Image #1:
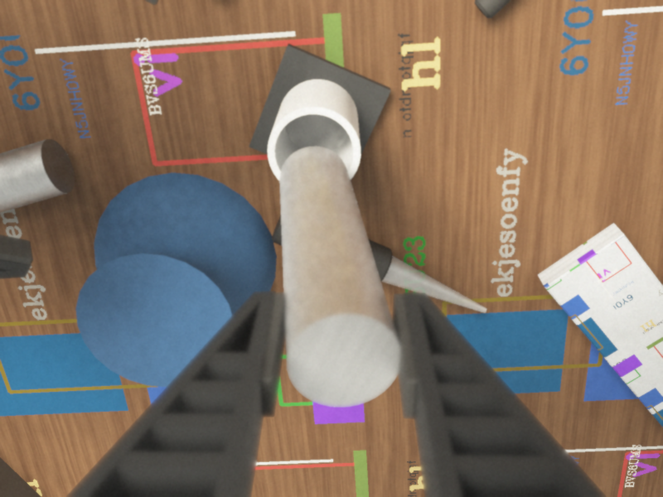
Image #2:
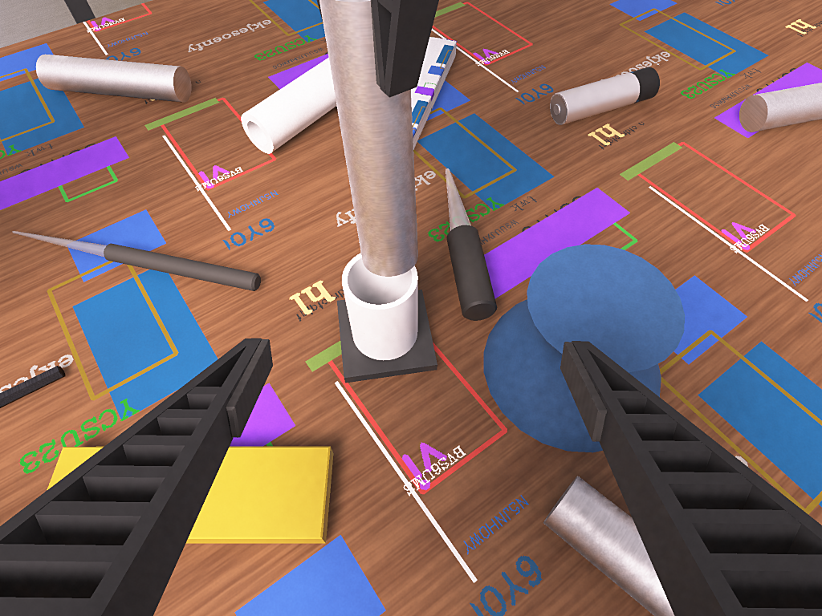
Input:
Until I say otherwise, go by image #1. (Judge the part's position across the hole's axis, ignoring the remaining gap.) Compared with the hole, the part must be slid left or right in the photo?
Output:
Left
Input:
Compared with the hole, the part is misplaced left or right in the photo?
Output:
Right
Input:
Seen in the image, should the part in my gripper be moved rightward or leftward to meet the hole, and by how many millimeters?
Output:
Leftward, 1 mm
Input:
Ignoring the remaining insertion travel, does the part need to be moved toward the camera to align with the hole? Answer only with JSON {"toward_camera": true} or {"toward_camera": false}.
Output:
{"toward_camera": true}
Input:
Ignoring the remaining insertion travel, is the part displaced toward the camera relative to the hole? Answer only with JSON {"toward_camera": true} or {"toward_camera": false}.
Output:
{"toward_camera": false}
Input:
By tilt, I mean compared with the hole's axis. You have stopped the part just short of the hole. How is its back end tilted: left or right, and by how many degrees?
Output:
Right, 6°
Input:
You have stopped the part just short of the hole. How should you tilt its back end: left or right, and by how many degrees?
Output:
Left, 6°
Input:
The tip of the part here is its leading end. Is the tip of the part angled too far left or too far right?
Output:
Too far left
